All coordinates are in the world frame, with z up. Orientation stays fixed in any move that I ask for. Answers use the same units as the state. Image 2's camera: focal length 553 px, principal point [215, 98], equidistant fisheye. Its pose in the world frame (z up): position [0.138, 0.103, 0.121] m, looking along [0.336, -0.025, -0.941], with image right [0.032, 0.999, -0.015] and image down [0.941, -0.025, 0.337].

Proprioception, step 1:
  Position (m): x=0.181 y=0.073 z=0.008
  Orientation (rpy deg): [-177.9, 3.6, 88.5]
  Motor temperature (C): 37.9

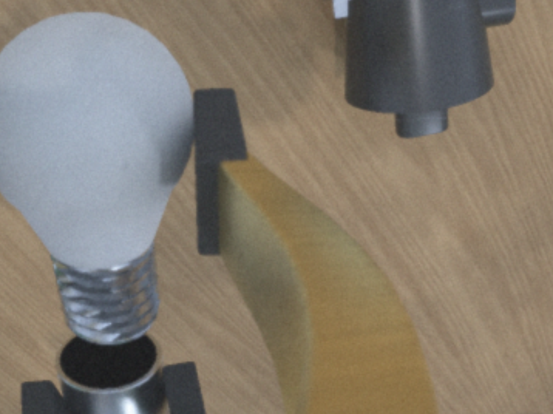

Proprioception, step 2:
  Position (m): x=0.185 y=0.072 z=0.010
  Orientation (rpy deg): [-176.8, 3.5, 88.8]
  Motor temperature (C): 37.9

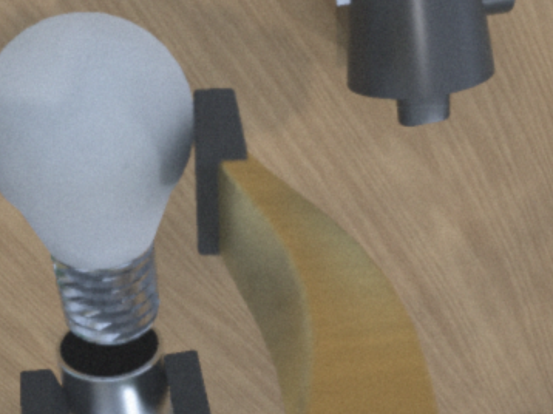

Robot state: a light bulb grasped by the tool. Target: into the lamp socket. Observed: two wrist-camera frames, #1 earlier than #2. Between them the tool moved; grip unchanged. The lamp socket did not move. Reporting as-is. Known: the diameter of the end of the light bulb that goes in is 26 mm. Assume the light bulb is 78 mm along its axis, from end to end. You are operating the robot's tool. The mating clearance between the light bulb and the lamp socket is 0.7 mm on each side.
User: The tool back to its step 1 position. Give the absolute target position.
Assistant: x=0.181 y=0.073 z=0.008

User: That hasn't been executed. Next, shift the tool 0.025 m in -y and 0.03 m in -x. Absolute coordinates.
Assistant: x=0.155 y=0.047 z=0.010
